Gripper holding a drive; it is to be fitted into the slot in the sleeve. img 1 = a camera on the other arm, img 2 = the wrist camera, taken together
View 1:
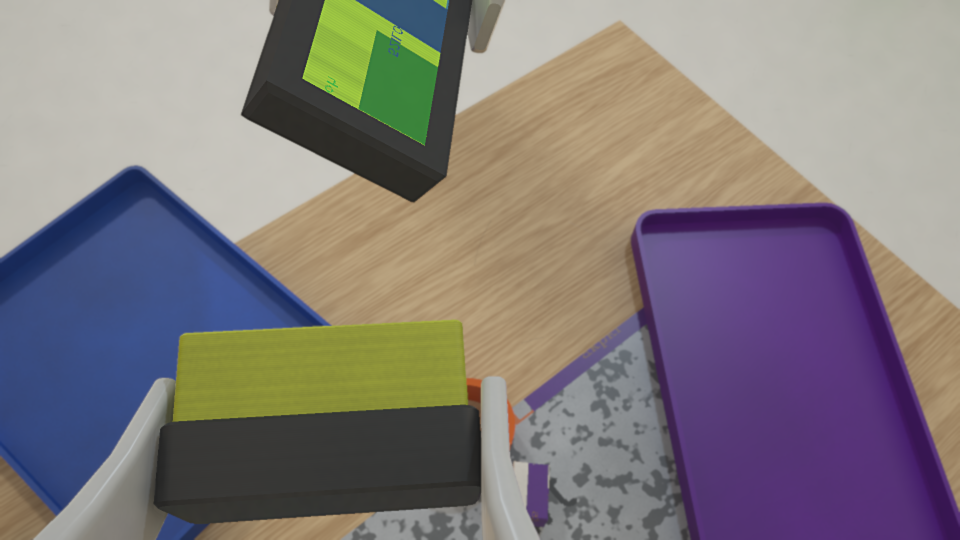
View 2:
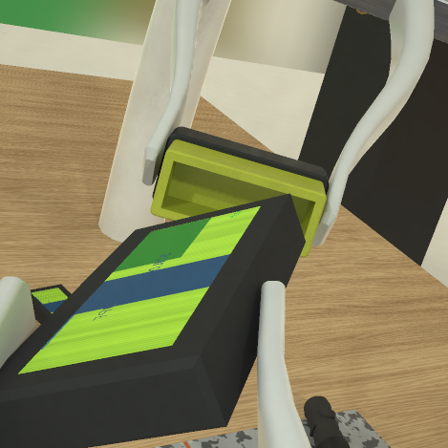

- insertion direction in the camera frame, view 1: [0.07, 0.91, -0.40]
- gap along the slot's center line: 32.8 mm
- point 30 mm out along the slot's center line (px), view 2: (231, 245)
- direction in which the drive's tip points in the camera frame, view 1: [-0.09, 0.84, -0.53]

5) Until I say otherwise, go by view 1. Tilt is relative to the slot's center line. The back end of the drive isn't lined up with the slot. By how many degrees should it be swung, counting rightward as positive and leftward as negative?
-11°
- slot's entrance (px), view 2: (238, 205)
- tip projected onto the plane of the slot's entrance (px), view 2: (229, 191)
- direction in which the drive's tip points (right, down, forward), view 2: [0.19, -0.33, 0.93]

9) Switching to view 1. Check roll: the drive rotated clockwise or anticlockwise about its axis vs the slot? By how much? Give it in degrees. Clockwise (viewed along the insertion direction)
34° anticlockwise
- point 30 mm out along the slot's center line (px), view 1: (329, 174)
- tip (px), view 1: (345, 151)
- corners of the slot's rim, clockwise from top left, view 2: (173, 160), (315, 201), (300, 247), (160, 208)
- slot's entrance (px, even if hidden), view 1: (329, 344)

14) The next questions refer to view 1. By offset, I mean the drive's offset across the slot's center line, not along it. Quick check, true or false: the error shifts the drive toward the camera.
True

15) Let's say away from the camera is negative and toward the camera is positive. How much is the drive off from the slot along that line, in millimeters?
+2.9 mm
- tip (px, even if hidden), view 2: (220, 233)

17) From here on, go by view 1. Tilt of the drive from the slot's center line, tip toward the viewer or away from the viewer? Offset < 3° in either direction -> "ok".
toward
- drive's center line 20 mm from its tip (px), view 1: (365, 66)
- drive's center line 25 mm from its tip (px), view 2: (181, 288)

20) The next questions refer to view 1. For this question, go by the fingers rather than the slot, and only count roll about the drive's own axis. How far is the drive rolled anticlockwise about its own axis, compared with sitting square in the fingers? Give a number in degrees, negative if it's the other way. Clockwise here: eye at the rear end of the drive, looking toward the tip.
18
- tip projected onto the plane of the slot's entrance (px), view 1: (346, 337)
